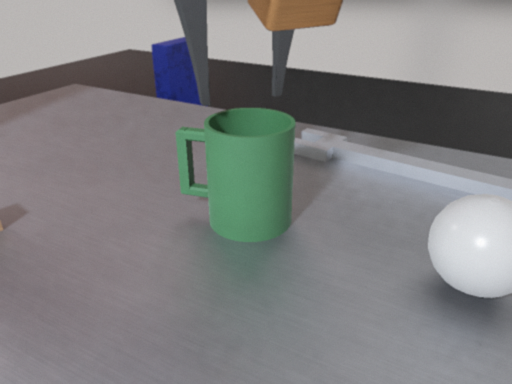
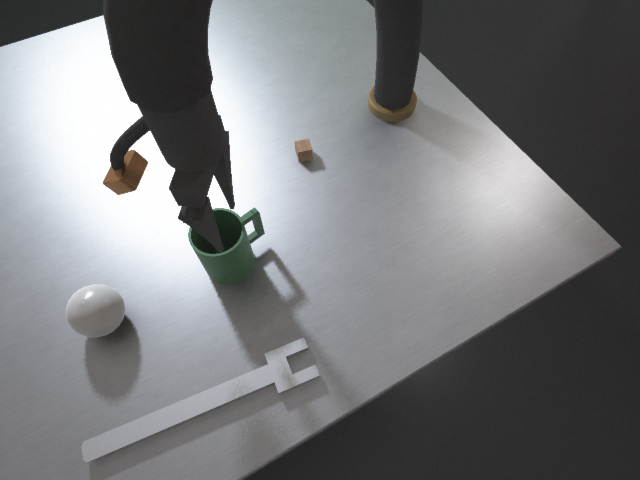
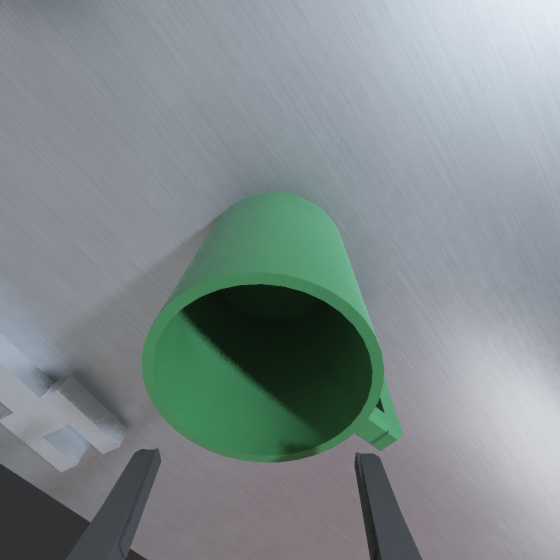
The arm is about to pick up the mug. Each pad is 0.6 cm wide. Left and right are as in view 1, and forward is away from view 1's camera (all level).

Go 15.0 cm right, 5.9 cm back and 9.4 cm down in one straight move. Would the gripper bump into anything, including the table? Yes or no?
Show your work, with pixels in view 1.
Path of the gripper's tip: [242, 100] to [427, 234]
Height above the table: 10.6 cm to 1.1 cm
After 7.0 cm, a finger hits the mug at [281, 130].
Answer: Yes
